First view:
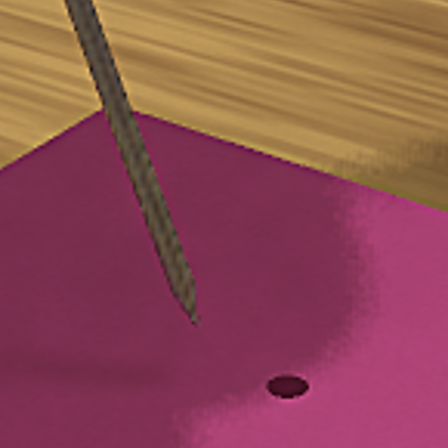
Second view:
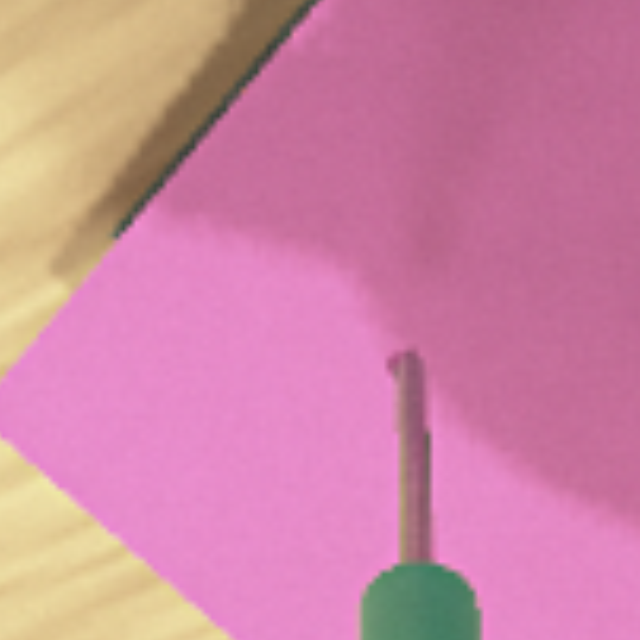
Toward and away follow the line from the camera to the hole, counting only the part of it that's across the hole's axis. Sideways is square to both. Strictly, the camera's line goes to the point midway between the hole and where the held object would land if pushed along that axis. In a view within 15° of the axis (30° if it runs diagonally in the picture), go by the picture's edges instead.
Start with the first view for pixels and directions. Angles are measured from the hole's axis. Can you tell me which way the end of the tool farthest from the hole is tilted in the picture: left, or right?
Left

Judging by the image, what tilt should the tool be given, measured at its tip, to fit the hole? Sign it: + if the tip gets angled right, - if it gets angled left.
-17°

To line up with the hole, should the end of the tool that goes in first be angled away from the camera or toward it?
away

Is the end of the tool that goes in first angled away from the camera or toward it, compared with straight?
toward

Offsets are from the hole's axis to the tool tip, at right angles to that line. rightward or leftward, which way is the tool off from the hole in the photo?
leftward

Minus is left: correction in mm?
8 mm

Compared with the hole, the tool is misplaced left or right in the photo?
Left

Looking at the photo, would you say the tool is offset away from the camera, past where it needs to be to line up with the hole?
Yes

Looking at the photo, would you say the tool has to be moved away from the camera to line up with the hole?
No
